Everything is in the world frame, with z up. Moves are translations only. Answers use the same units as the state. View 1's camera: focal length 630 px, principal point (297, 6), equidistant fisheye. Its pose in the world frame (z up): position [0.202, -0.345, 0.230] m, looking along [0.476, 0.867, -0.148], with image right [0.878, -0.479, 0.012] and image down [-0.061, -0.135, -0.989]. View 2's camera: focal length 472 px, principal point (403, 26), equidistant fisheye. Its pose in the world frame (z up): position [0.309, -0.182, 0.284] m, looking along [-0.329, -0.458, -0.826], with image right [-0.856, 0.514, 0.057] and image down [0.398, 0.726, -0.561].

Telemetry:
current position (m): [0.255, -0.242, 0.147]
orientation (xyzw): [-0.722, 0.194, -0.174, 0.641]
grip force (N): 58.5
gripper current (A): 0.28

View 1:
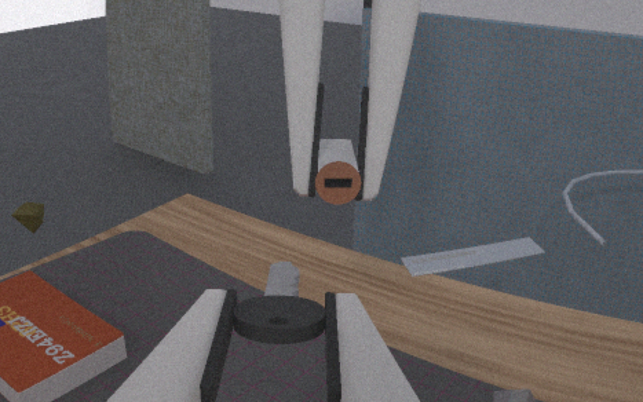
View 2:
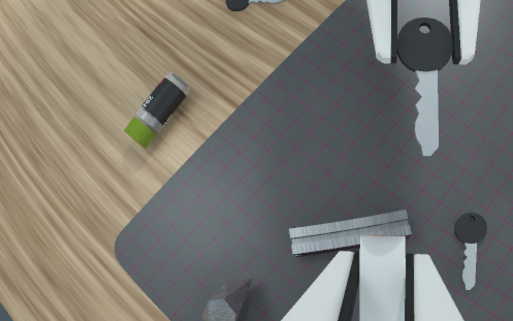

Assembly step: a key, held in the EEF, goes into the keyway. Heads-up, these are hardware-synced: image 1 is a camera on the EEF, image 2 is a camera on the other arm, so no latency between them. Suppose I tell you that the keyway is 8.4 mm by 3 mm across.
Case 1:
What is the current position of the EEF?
[0.255, -0.242, 0.147]

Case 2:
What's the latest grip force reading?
58.5 N

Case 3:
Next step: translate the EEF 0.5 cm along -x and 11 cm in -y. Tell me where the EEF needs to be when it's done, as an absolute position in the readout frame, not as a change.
[0.250, -0.352, 0.147]
